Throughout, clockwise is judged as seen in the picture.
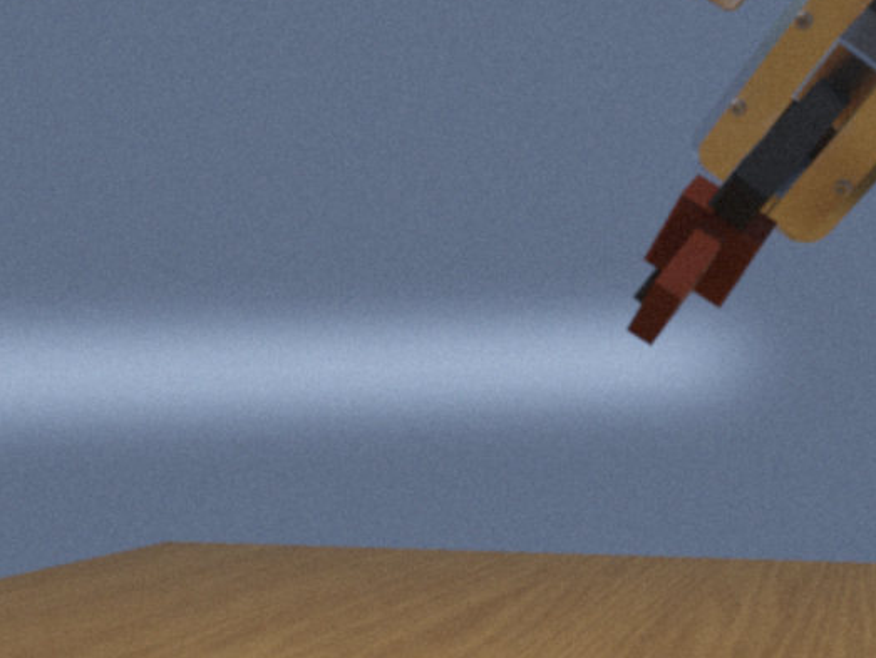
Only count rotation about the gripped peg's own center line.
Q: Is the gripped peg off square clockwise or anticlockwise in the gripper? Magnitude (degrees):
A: 6.4 deg anticlockwise

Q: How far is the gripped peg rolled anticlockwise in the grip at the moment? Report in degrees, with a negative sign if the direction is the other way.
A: 6.4

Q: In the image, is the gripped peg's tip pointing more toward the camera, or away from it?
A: toward
